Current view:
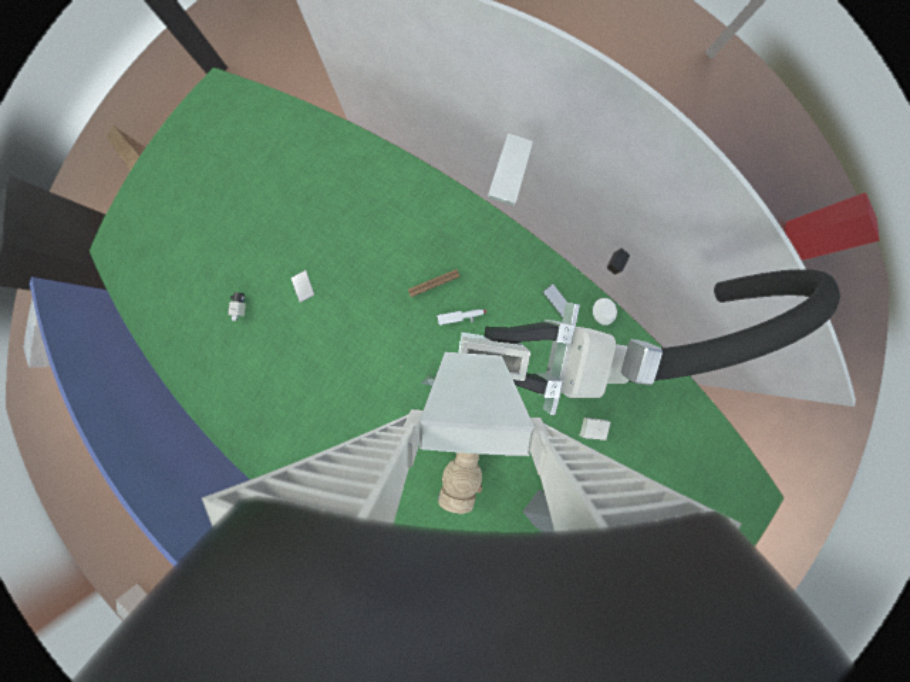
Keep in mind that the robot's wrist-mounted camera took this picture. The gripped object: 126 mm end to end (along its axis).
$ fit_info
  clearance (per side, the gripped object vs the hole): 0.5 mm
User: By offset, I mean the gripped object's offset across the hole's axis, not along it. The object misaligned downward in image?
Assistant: No
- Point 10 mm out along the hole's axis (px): [496, 365]
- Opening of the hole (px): [494, 361]
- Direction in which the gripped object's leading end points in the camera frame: [0.04, -0.17, 0.98]
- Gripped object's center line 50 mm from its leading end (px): [473, 381]
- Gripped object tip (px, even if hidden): [472, 361]
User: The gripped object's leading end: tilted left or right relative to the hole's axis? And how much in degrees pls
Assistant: Right, 3°
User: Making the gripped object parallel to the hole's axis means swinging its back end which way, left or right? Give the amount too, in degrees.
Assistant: Right, 3°
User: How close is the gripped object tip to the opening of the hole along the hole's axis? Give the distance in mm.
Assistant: Unclear from this far: roughly 0 to 16 mm. A closer look would help.
